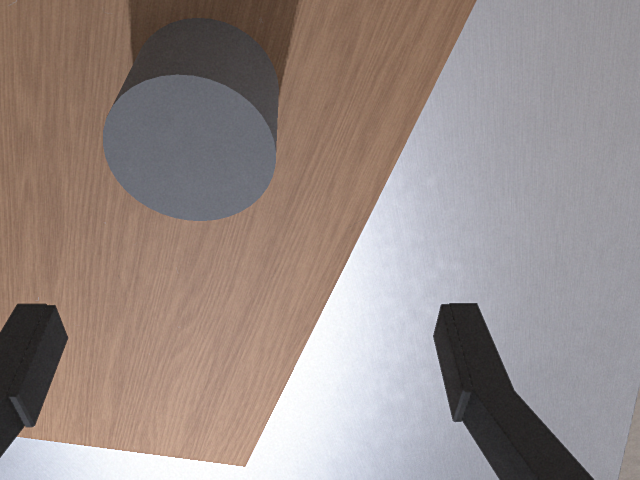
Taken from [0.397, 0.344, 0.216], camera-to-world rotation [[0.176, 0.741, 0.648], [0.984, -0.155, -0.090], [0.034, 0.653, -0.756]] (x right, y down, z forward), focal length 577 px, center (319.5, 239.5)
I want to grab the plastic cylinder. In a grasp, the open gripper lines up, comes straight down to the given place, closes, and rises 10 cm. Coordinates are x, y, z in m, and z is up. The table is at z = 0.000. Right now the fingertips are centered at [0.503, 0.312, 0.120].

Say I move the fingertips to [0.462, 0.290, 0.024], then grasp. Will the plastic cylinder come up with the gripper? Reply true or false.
false

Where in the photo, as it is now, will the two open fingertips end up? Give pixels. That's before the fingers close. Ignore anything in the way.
[29, 28] and [311, 34]

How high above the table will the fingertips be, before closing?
0.024 m
